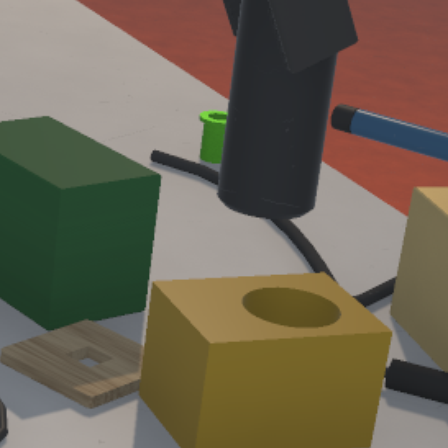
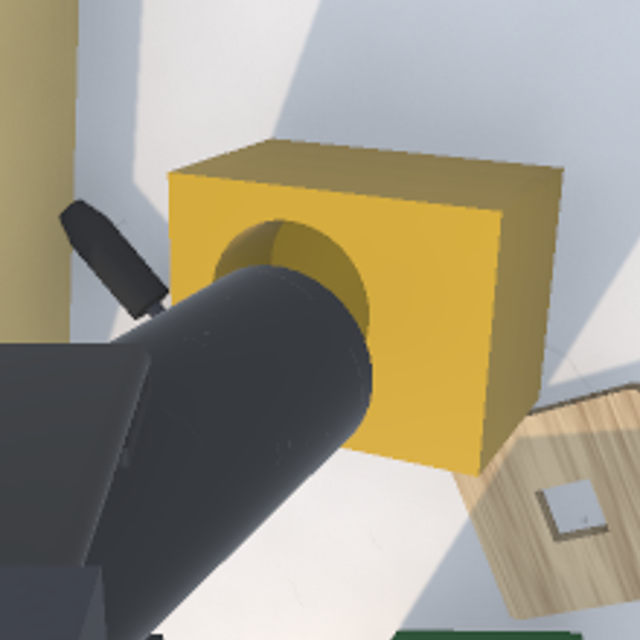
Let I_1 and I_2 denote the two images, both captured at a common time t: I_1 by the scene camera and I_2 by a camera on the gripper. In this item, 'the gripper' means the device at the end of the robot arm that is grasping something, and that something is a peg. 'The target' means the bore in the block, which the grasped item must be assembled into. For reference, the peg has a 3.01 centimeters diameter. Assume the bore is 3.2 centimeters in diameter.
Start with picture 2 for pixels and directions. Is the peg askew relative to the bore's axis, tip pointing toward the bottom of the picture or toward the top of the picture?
up
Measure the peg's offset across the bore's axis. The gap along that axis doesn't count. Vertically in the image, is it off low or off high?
High
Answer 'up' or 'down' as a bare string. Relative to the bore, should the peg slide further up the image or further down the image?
down
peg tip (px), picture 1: (265, 205)
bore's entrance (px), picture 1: (291, 307)
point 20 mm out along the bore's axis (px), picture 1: (300, 249)
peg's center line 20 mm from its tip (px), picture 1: (273, 142)
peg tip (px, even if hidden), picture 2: (284, 359)
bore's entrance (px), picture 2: (288, 306)
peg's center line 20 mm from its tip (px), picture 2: (217, 410)
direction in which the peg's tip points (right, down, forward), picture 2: [0.44, -0.37, 0.81]
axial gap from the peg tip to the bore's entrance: 38 mm
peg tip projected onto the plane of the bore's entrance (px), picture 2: (379, 293)
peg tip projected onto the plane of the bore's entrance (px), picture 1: (248, 316)
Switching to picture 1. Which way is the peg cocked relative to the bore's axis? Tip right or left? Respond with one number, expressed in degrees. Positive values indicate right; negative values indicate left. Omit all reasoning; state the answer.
+1
